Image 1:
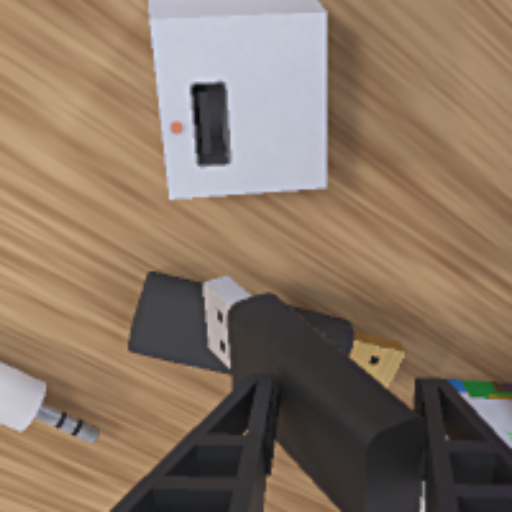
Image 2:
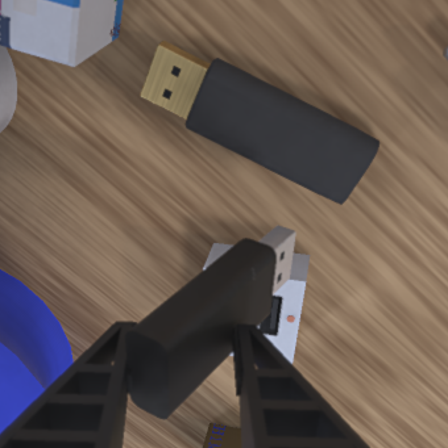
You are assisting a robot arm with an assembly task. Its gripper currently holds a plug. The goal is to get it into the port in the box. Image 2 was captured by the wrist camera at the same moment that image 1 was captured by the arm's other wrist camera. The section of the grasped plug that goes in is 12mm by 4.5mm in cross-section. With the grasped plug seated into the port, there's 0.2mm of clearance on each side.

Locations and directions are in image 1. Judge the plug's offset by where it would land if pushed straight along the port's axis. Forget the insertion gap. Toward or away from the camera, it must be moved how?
Toward the camera
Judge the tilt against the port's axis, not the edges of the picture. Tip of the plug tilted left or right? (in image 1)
Left
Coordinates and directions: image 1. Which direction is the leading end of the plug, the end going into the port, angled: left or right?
left
